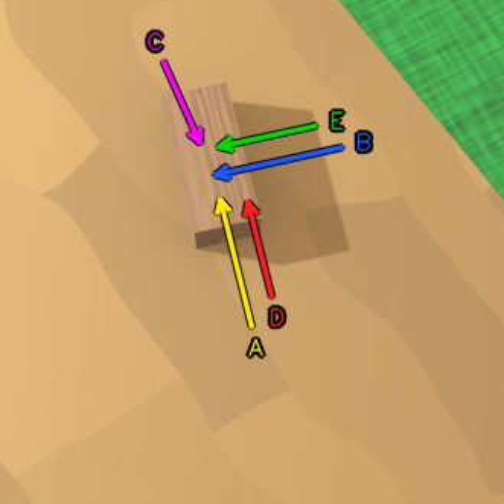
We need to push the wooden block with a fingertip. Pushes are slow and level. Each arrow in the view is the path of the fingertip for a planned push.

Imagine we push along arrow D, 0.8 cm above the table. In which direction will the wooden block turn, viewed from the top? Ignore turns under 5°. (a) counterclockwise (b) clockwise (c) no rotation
a

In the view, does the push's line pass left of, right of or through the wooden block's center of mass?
Right of it

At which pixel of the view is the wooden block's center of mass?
(211, 165)

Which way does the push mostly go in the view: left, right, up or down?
up

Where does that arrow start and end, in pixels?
From (271, 296) to (248, 202)
